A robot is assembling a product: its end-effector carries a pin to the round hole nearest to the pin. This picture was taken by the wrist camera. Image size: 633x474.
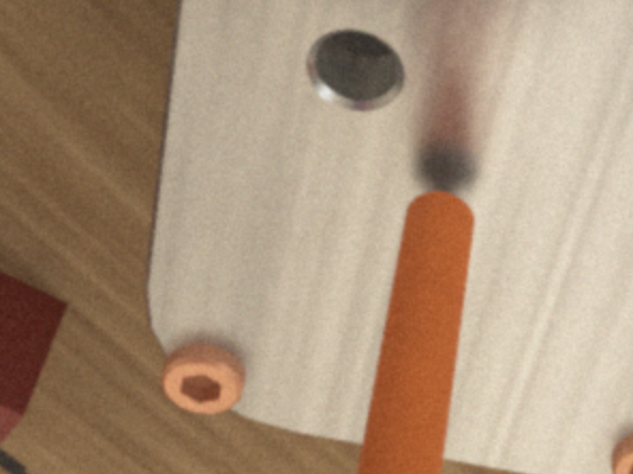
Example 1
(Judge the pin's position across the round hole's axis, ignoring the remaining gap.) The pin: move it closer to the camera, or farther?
Closer
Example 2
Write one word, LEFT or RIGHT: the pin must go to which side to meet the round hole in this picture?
LEFT
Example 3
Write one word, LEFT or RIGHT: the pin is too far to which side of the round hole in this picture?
RIGHT
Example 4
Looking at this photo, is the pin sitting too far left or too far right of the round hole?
It's sitting too far right.
